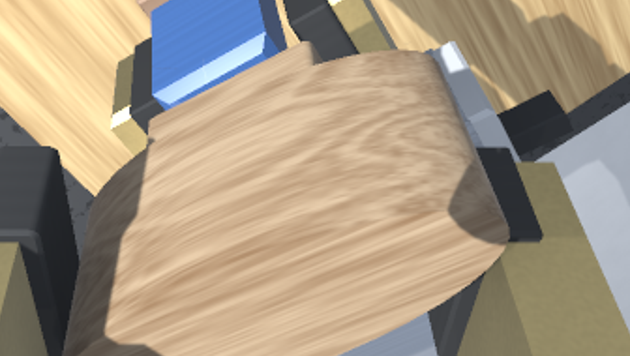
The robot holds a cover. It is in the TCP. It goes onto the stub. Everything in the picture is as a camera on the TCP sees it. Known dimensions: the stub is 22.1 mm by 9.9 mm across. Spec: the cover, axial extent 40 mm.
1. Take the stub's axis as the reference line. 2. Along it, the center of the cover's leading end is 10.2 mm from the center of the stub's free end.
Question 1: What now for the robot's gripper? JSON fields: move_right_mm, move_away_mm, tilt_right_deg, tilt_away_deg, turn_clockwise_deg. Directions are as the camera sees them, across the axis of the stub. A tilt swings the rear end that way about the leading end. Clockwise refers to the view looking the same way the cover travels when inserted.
{"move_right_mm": -3.7, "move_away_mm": 1.6, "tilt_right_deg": 4, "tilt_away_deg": 2, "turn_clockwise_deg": 0}

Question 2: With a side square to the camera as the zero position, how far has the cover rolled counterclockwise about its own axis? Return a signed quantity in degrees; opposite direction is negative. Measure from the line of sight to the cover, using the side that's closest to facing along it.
+27

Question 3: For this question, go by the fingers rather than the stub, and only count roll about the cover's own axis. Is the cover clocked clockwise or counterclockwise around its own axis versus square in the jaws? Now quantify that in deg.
counterclockwise, 31 degrees

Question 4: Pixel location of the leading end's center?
[251, 117]

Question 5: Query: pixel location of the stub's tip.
[224, 90]

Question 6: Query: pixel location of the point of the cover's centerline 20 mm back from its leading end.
[256, 204]

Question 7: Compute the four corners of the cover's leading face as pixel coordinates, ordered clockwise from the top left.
[146, 120], [308, 37], [356, 114], [201, 187]

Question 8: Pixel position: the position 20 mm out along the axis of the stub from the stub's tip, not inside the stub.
[235, 170]

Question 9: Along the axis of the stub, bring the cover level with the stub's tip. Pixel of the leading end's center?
[244, 79]
